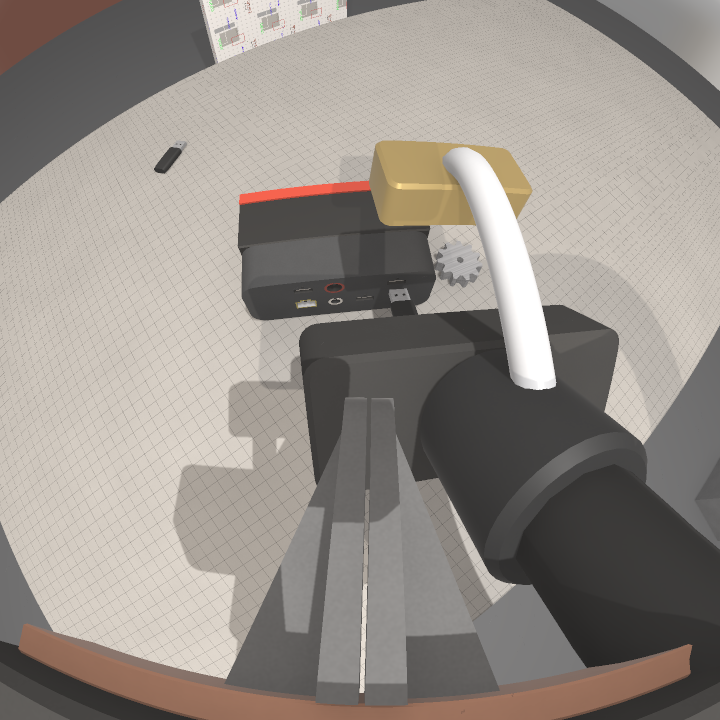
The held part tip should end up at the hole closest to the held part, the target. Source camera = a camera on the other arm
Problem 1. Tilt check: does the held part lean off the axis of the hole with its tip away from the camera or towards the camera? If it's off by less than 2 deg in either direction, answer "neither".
away

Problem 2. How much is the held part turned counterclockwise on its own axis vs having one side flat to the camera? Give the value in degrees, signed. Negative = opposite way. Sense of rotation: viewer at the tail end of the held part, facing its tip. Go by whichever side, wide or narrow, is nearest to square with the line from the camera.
-20

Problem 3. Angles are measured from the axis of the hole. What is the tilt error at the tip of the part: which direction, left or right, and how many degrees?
Left, 6°

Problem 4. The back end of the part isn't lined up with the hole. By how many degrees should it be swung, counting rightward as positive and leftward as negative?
-6°

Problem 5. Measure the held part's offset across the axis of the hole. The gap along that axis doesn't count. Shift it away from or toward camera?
Toward

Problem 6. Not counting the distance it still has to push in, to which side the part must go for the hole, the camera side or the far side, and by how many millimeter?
To the camera side, 6 mm.
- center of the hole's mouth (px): (396, 282)
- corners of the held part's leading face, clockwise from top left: (389, 289), (406, 288), (405, 293), (388, 294)
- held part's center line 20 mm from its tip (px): (404, 313)
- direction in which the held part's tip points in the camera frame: [-0.17, -0.81, 0.57]
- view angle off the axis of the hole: 62 deg
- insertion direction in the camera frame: [-0.11, -0.94, 0.31]
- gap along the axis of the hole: 4 mm
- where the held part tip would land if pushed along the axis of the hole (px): (396, 286)
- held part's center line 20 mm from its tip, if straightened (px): (402, 318)
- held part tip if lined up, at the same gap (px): (397, 287)
